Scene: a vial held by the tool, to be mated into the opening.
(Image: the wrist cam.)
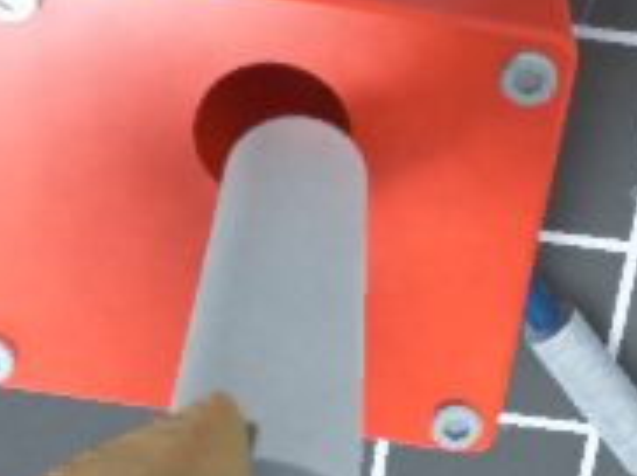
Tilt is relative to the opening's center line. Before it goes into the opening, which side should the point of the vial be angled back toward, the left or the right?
It should be angled back toward the right.
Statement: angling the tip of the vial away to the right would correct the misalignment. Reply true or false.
true
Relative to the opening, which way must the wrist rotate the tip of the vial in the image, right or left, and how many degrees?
Right, 3 degrees
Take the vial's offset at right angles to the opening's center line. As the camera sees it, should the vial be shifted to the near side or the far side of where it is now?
the near side
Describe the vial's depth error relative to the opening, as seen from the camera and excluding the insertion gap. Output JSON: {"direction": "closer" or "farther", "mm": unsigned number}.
{"direction": "farther", "mm": 2.9}
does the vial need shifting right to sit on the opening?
no
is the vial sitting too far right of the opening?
yes
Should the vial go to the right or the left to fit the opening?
It should go to the left.
